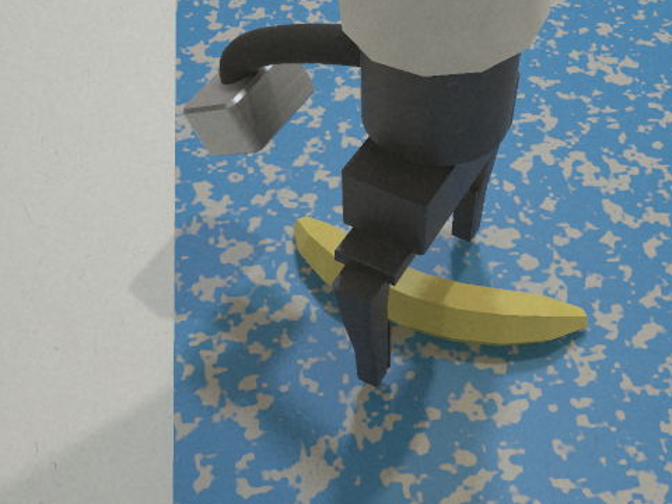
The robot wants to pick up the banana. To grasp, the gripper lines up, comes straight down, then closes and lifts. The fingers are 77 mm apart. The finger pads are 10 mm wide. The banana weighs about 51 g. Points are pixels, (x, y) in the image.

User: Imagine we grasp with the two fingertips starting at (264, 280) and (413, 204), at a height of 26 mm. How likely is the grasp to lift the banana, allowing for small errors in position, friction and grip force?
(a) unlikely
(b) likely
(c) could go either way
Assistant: a
